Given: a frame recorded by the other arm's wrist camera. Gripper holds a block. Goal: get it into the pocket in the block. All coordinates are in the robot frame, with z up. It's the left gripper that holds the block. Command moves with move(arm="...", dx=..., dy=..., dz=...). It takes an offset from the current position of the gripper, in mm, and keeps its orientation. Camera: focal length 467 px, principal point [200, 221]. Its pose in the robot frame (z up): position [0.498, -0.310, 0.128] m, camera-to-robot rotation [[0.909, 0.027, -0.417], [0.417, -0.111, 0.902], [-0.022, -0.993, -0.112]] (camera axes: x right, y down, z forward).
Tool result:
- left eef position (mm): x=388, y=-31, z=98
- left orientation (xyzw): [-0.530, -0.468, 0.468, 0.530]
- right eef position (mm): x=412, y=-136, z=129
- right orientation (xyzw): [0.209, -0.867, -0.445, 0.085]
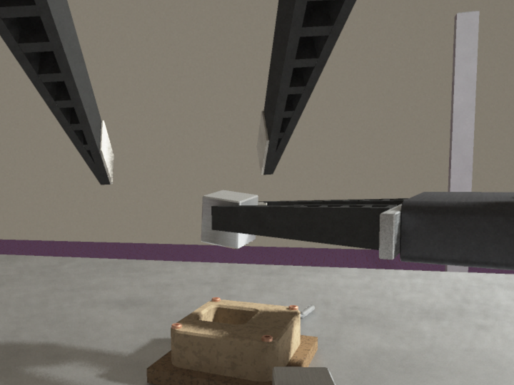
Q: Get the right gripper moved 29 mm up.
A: move(arm="right", dx=0, dy=0, dz=29)
